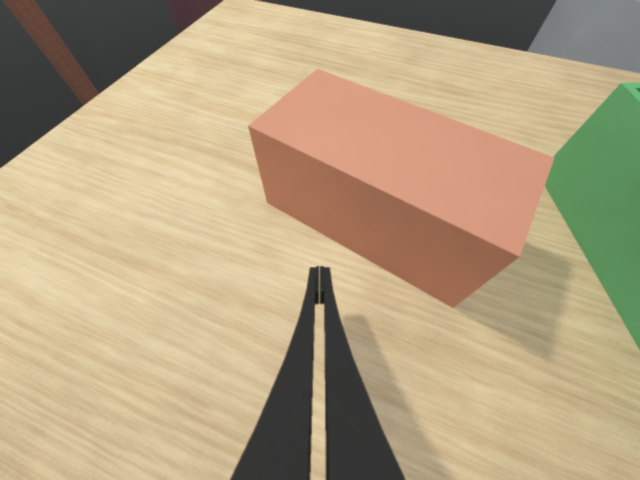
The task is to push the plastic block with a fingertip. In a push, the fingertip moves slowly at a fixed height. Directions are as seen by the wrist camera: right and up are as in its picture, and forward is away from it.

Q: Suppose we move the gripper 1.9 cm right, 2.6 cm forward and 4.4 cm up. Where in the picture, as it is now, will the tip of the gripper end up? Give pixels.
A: (358, 175)

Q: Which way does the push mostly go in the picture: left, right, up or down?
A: up

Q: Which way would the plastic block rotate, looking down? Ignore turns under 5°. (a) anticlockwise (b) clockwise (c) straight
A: b

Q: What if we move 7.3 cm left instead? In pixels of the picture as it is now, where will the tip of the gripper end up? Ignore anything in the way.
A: (134, 272)
